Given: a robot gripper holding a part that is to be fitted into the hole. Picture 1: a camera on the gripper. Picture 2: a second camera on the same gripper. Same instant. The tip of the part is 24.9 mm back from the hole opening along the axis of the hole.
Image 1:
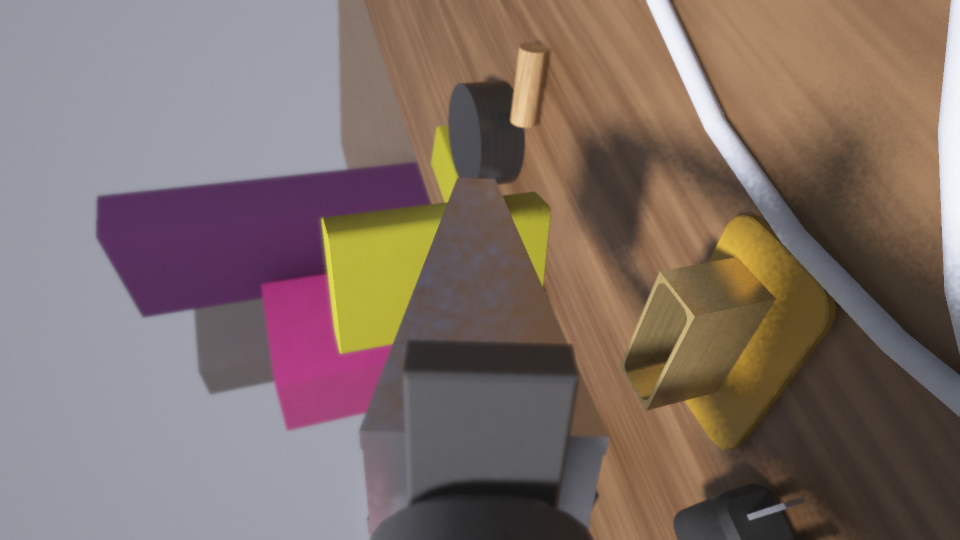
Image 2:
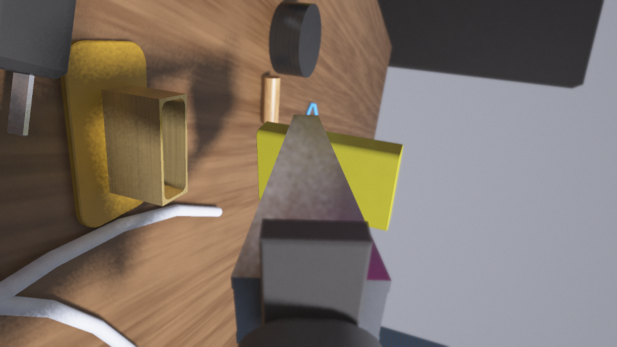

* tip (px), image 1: (536, 255)
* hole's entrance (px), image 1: (652, 344)
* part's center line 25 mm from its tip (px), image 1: (459, 268)
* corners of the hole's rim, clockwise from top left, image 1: (660, 277), (690, 316), (645, 404), (622, 367)
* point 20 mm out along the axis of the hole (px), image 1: (592, 358)
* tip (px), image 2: (263, 162)
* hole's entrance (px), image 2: (174, 149)
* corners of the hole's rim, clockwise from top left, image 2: (161, 102), (185, 97), (185, 189), (164, 202)
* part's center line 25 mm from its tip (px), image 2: (313, 172)
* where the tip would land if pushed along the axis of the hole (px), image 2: (217, 153)
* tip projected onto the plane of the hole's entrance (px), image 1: (607, 244)

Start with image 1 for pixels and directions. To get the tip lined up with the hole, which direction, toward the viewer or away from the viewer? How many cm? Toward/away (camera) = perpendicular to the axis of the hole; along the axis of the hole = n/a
1.33 cm toward

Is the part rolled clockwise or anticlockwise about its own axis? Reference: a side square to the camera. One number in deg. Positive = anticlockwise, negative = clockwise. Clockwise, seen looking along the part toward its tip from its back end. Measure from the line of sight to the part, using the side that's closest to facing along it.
-33

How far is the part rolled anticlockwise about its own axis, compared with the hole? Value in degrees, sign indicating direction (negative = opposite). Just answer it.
12

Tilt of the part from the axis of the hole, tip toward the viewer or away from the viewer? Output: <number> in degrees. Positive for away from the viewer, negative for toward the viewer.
0

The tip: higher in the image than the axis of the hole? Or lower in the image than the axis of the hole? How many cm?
3.27 cm higher

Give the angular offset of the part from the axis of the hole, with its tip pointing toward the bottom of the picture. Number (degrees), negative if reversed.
0

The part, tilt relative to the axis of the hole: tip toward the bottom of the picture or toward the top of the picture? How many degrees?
0 deg
